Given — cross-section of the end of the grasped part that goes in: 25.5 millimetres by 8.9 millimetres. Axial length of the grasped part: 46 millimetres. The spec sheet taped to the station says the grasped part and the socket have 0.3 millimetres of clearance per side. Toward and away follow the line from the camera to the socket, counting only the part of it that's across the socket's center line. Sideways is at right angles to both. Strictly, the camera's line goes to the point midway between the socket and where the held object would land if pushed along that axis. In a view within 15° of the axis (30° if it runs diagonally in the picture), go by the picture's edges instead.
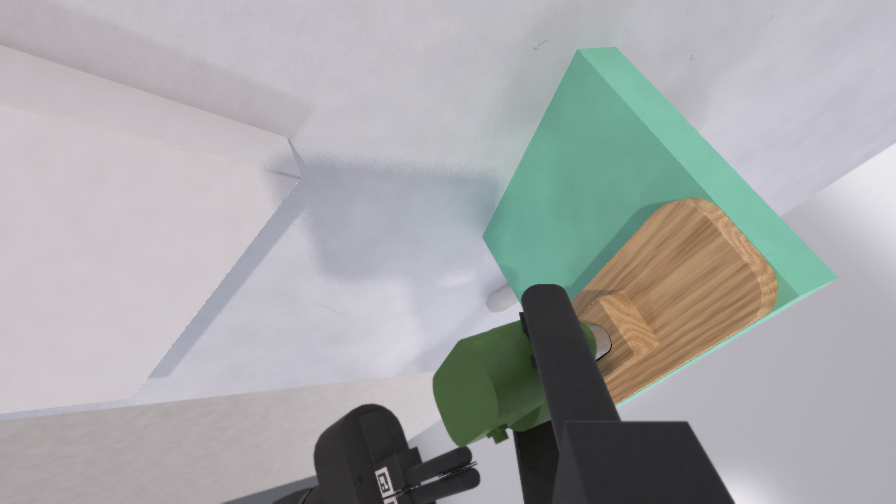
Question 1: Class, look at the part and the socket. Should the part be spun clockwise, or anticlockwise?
anticlockwise
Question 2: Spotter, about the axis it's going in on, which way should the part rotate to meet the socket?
Counterclockwise
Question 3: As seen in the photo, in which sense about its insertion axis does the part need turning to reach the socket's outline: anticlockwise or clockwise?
anticlockwise
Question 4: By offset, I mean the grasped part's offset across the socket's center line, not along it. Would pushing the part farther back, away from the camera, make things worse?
No
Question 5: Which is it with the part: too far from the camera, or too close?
Too close to the camera, 3.9 mm.
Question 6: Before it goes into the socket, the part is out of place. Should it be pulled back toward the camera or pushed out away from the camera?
Pushed out
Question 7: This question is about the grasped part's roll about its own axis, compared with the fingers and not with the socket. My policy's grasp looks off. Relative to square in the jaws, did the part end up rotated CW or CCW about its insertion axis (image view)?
CW
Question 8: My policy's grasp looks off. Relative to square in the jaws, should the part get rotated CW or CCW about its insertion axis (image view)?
CCW
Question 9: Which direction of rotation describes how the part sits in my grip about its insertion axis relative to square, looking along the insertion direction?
Clockwise
